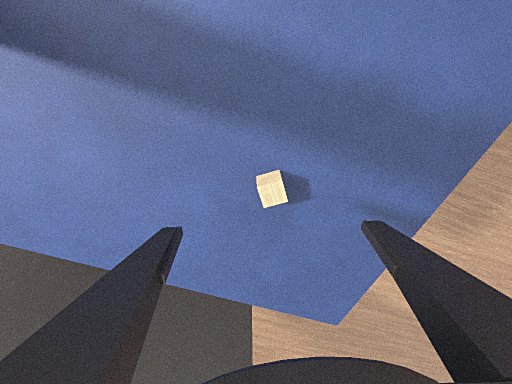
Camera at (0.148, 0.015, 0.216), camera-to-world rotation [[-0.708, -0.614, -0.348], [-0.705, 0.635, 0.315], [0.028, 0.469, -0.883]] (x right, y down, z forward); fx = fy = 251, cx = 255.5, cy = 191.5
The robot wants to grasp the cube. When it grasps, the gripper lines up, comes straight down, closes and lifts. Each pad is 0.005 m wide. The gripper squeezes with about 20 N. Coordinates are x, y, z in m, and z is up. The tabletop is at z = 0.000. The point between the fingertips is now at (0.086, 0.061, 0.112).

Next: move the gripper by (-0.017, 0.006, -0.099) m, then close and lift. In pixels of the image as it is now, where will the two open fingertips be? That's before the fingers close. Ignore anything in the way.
(219, 177) and (321, 174)

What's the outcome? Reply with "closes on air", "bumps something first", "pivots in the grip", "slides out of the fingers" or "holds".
slides out of the fingers

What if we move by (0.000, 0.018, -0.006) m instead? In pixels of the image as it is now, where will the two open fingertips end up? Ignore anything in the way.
(164, 243) and (329, 238)

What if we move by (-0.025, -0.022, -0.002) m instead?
(248, 229) and (421, 223)
